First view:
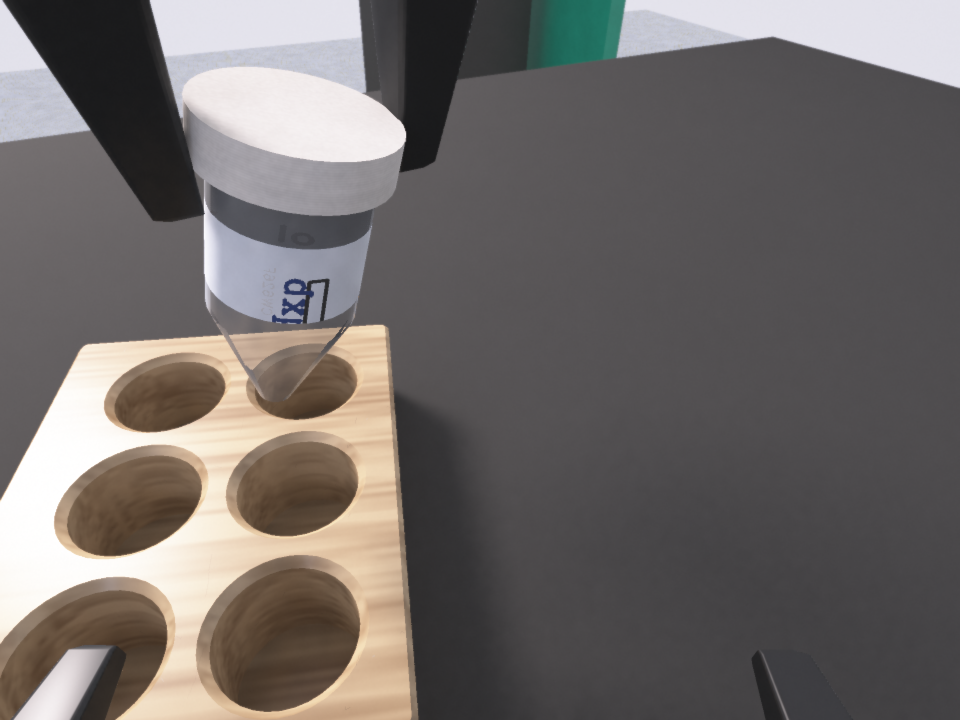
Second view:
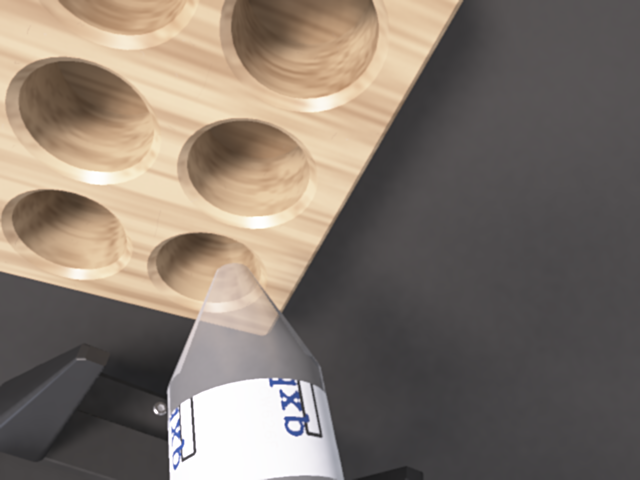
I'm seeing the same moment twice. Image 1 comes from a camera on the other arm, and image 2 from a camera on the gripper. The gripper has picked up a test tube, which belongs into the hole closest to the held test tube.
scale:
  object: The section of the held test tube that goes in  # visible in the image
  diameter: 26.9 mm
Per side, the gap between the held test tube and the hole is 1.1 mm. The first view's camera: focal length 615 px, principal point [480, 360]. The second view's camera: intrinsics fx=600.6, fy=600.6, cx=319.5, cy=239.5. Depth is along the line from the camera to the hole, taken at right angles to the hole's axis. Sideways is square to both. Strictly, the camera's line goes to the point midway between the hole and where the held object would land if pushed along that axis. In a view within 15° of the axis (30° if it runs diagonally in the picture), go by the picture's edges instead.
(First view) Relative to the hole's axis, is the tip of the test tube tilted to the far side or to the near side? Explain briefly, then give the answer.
If it were straight, the test tube would be seen about 49° from end-on
It's seen about 44° from end-on
Its back end leans 49 - 44 = 5° to the near side, so its tip points to the far side
So: Far side
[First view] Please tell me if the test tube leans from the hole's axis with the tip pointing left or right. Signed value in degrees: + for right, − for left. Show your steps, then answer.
Tip at [275, 390]
50 mm back along its center line: [294, 174]
If it were straight, that would be at [219, 162]
The difference has a component of 70.2 px right
At about 6.46 px/mm, that's 70.2 / 6.46 = 10.9 mm
Its back end leans asin(10.9 / 50) = 13° that way, so its tip points left
So: -13
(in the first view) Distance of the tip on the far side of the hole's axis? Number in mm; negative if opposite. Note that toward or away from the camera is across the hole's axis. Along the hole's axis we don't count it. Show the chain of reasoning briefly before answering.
The first view: tip at [275, 390], hole at [297, 480]
The second view: tip at [232, 273], hole at [247, 177]
Let g be the gap along the axis, d the offset away from the first view's camera, and s the offset to the right in the first view
s ≈ 0.0 mm
In the first view it looks 19.6 mm out along the axis: 0.65 g + 0.76 d = 19.6
In the second view it looks 19.3 mm out along the axis: 0.64 g - 0.77 d - 0.05 s = 19.3
Solving: g = 30.2 mm, d = 0.0 mm
So: 0.0
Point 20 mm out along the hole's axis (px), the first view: [283, 423]
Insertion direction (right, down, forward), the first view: [-0.03, 0.77, 0.64]
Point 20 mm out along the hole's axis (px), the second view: [238, 237]
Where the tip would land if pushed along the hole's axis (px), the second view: [247, 178]
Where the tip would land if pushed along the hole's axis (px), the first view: [297, 480]
